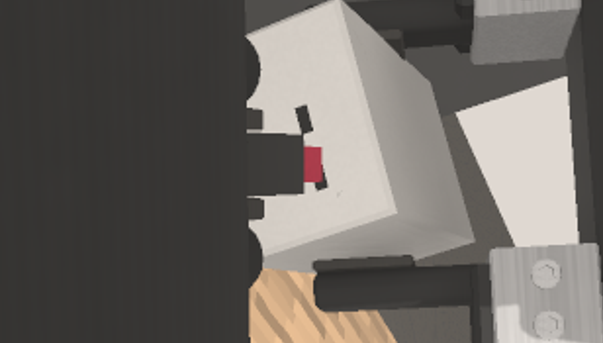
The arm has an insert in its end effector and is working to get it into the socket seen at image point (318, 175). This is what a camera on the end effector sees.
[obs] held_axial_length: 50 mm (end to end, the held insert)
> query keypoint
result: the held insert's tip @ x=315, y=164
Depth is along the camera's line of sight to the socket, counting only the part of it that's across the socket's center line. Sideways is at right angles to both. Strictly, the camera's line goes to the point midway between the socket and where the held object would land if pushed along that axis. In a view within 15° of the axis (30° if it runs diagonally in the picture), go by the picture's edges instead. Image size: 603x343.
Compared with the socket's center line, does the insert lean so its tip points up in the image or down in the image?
Up
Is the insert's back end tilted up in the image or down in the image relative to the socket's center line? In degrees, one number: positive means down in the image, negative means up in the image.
7
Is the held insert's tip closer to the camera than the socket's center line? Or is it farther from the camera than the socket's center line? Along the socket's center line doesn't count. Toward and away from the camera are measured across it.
Closer
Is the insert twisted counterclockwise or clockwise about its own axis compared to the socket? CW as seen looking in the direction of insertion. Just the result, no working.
Clockwise
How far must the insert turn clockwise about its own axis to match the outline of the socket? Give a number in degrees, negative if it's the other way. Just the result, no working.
-18
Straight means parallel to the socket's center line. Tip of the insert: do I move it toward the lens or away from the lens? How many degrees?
Toward the lens, 6°
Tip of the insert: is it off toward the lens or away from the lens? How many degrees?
Away from the lens, 6°
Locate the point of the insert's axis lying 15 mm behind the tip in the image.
x=268, y=164
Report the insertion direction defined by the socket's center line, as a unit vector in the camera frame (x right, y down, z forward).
[0.34, 0.04, 0.94]
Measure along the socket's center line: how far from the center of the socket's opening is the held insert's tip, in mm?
26 mm
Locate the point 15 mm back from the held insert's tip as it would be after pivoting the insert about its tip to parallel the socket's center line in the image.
x=262, y=142
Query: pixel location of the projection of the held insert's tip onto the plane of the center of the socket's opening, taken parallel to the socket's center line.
x=381, y=192
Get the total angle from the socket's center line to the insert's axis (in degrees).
9°
